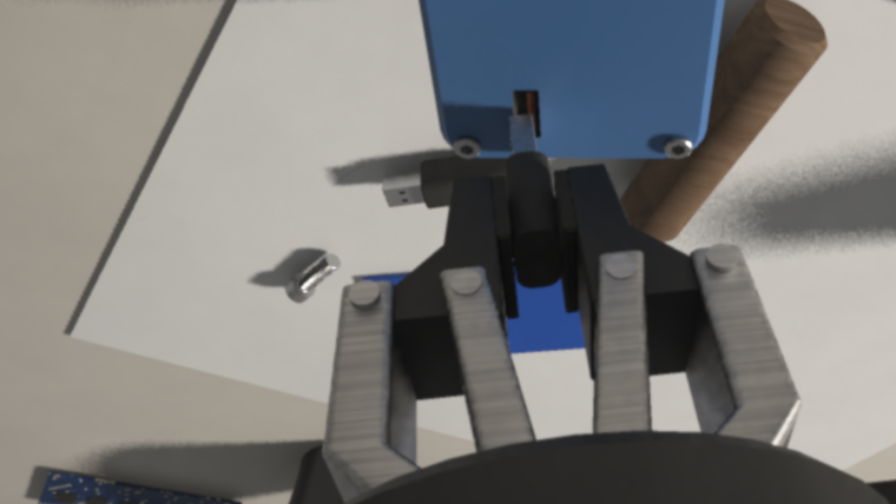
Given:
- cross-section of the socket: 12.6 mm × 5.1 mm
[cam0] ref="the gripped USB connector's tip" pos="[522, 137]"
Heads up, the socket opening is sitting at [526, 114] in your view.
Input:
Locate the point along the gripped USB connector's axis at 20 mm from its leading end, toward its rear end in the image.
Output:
[531, 212]
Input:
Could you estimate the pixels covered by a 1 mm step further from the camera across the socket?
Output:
3.8
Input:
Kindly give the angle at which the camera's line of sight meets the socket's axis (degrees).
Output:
42.8
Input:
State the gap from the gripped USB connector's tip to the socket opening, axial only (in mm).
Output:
2
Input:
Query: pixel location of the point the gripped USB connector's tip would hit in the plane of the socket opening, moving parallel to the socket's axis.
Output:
[522, 131]
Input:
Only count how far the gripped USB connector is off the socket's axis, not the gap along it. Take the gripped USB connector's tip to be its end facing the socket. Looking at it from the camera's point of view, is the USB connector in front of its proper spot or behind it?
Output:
behind
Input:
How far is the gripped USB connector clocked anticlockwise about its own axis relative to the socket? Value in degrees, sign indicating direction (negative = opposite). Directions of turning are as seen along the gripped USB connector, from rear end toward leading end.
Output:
0.2
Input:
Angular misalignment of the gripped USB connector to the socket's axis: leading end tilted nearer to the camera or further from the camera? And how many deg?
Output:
2.3° further
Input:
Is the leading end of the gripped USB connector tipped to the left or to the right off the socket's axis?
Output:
Left
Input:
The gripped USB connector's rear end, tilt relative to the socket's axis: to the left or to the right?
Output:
Right
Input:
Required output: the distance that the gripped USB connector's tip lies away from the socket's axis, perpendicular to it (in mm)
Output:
5
